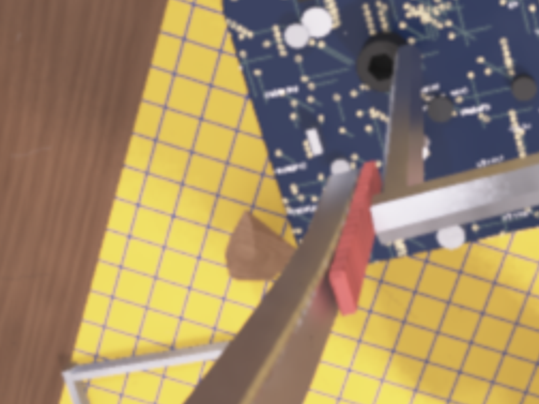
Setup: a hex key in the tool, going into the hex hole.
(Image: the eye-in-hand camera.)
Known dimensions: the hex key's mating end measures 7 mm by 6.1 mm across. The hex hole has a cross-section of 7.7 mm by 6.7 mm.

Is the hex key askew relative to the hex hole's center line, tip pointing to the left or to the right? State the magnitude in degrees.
Left, 3.5 degrees

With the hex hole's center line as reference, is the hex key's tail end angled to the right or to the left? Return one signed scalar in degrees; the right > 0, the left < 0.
3.5

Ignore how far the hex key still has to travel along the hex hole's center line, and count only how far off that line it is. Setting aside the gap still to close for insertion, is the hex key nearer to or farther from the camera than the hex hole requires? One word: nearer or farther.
nearer

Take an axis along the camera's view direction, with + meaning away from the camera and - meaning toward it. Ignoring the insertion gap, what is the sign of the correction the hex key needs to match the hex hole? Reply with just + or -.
+

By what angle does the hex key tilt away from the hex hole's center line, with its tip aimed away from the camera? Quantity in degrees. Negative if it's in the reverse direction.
2.1

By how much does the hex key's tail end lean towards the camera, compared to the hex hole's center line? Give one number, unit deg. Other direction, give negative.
2.1
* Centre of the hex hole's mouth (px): (382, 67)
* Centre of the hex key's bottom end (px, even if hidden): (408, 56)
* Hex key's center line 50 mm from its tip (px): (404, 137)
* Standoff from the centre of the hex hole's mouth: 0.000 m
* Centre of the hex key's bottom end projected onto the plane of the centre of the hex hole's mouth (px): (408, 55)
